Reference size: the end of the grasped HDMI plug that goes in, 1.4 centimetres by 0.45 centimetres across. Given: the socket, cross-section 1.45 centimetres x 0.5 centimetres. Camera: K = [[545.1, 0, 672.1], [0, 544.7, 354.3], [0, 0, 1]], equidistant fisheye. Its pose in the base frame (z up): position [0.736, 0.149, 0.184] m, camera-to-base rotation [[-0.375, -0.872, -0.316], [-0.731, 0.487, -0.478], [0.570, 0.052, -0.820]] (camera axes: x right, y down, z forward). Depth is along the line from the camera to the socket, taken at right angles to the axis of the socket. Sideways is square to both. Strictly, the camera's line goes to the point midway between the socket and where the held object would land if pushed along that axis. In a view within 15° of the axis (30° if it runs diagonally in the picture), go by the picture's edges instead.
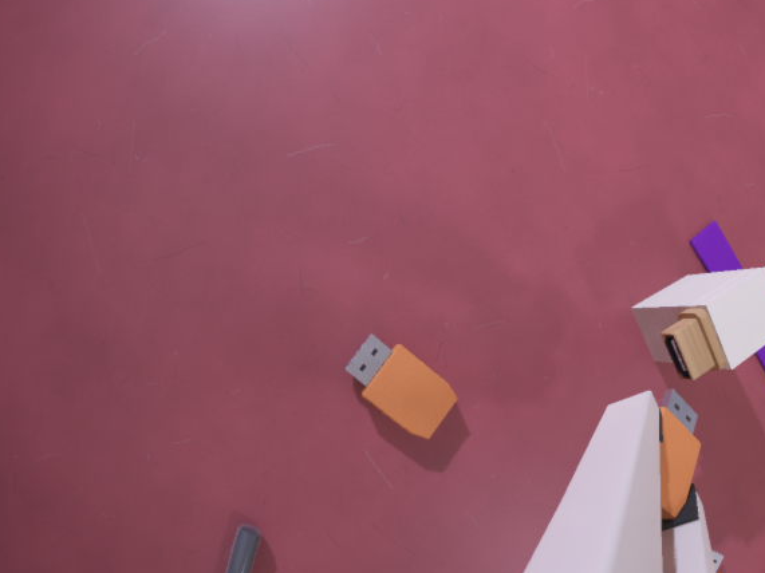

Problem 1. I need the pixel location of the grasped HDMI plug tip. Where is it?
(680, 402)

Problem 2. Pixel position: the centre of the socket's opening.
(676, 357)

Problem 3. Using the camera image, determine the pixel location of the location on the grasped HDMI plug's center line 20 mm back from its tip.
(663, 458)

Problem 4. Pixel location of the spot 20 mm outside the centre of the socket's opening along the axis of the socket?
(629, 388)

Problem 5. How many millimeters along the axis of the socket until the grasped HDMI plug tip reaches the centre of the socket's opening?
10.8 mm

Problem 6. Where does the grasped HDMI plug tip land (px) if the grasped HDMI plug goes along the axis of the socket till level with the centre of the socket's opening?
(704, 384)

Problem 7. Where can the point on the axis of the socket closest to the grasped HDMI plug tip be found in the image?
(651, 373)

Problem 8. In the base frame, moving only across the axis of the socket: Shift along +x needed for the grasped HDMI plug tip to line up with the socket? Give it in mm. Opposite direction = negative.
9.4

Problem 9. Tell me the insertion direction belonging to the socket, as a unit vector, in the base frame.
[0.00, -1.00, 0.00]

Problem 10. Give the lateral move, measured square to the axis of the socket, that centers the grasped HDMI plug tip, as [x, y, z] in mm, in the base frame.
[9.4, 0.0, -9.3]

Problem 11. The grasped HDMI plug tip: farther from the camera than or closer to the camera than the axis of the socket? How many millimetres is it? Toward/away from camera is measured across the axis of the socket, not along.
Closer, 4.7 mm

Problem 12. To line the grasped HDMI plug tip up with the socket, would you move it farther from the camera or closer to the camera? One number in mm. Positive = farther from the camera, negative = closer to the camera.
4.7

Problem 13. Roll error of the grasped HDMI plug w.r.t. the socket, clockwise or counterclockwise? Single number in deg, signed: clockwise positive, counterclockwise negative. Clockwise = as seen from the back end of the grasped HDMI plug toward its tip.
1

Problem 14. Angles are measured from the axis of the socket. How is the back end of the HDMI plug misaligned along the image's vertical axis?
Tilted down

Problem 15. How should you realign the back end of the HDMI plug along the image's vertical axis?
Tilt it up

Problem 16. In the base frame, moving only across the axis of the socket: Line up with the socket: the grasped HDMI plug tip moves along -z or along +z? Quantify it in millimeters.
-z, 9.3 mm

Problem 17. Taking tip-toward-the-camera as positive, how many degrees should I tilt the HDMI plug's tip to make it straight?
15 degrees
